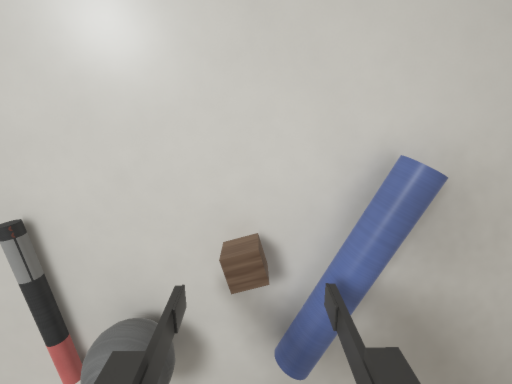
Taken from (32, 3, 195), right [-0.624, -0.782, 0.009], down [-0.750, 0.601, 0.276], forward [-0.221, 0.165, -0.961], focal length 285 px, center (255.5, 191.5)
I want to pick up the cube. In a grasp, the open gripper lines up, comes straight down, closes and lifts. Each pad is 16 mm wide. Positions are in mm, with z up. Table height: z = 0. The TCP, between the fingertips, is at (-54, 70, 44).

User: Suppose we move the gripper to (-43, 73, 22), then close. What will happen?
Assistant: It's held firmly, and lifts cleanly.

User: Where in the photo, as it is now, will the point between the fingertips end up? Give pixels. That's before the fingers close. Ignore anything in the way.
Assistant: (242, 266)

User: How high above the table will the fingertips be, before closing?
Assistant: 22 mm

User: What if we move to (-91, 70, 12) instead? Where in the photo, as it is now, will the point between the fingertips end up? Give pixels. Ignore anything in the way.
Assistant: (285, 300)

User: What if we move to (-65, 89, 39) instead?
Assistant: (243, 317)
